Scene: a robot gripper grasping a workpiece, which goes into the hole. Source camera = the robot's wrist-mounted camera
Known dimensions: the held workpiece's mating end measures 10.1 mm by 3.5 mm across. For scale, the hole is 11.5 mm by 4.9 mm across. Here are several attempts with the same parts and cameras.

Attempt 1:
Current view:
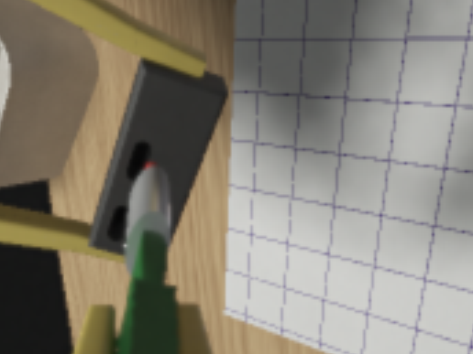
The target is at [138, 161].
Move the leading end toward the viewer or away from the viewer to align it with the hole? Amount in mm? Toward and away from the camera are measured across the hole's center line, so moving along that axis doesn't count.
0.9 mm toward

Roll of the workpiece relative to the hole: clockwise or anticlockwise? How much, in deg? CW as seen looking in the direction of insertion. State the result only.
4 deg anticlockwise

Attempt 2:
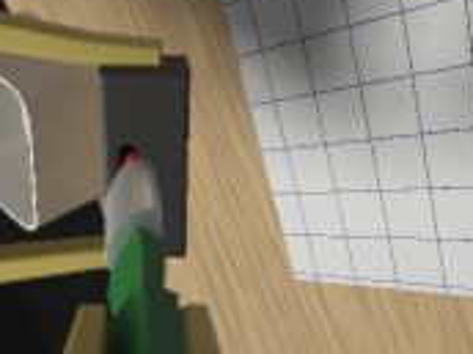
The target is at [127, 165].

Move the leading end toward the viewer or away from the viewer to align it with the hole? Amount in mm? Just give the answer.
3.1 mm away

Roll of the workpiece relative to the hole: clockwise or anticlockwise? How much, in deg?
32 deg clockwise

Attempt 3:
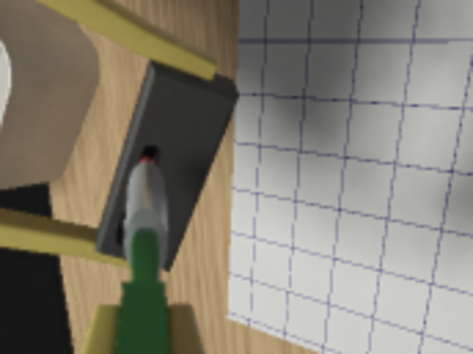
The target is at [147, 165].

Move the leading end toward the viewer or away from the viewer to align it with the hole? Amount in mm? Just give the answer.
0.2 mm toward

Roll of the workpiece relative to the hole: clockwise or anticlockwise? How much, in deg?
18 deg anticlockwise

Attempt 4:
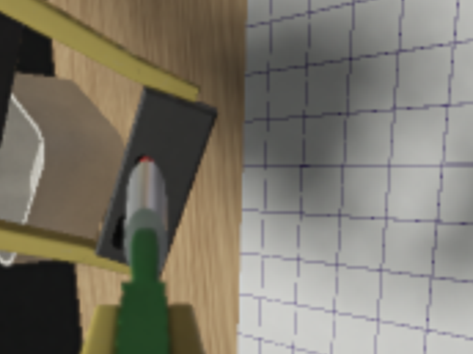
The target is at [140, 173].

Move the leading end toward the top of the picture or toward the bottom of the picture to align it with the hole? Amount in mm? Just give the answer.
6.2 mm down

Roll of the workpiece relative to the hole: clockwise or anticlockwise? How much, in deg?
18 deg anticlockwise
